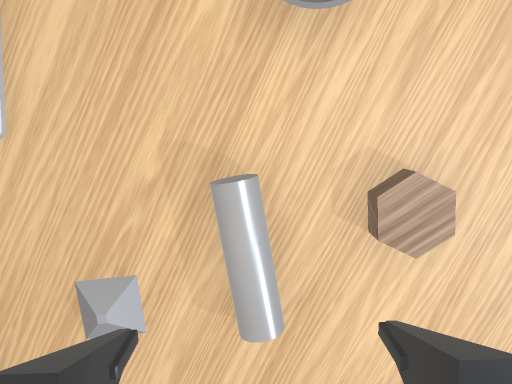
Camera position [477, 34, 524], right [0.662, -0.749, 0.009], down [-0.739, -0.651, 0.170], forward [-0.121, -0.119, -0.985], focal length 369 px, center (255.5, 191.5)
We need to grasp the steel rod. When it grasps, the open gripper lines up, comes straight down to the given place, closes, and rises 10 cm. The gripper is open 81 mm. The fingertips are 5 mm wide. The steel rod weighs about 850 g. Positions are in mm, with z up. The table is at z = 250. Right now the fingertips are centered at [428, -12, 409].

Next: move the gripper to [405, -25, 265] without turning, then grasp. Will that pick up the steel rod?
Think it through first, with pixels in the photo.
Open fingertips: [193, 258] and [303, 255]
Their height above the table: 15 mm
Way in: clear.
The fingers overlap it by 19 mm from their tips.
Width at the pads: 35 mm
Once gripped, the pads press on it about 10° from head-on.
Weight: about 850 g
Center of mass: [248, 256], 1 mm horizontally from the middle of where it's gripped
The pads can hold that.
Answer: Yes.
